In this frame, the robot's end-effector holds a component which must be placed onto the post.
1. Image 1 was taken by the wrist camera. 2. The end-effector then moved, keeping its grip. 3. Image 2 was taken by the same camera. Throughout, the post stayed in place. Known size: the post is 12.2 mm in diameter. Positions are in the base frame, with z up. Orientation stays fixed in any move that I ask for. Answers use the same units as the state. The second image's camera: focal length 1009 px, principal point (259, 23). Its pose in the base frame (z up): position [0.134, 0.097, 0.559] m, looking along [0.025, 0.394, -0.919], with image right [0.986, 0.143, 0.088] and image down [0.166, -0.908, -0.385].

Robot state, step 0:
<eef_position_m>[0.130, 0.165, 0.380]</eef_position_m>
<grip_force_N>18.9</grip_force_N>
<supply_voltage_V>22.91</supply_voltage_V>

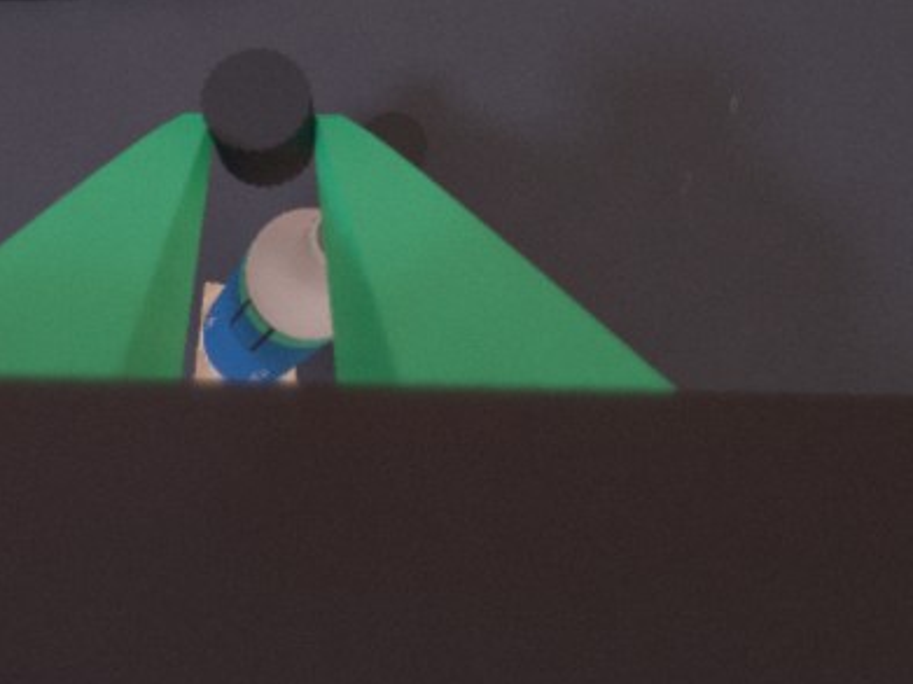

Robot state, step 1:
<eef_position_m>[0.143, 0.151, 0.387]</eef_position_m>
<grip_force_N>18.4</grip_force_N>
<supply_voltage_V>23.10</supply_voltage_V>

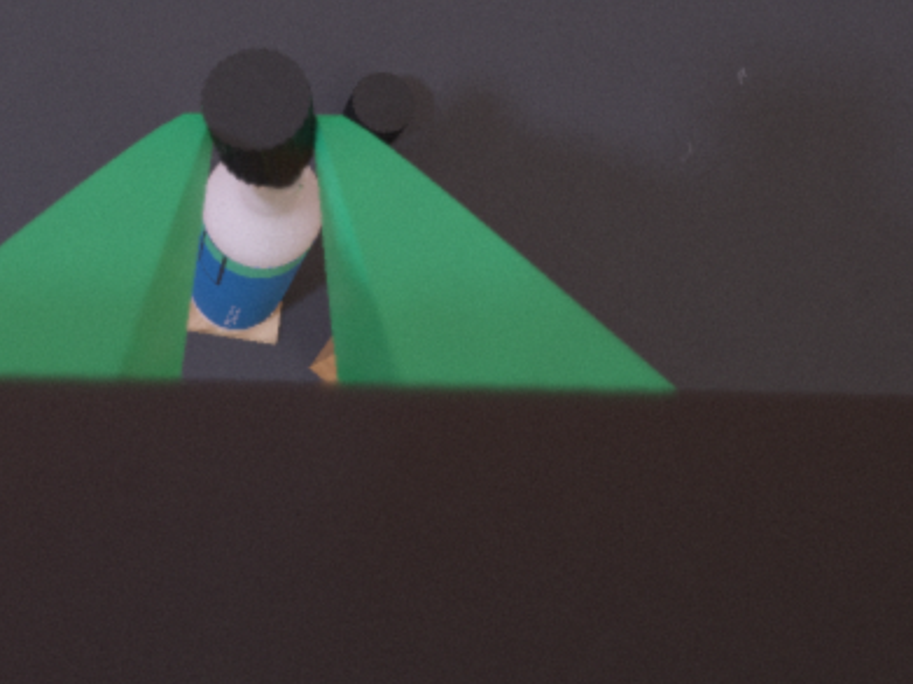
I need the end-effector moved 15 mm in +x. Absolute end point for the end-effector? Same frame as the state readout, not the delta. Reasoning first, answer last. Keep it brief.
Now at [0.143, 0.151, 0.387]
Move by [0.015, 0.000, 0.000]
x: 0.143 + 0.015 = 0.158
y: 0.151 + 0.000 = 0.151
z: 0.387 + 0.000 = 0.387
Final answer: [0.158, 0.151, 0.387]

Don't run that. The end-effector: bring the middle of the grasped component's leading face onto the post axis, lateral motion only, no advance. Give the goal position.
[0.146, 0.151, 0.387]

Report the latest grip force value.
18.4 N
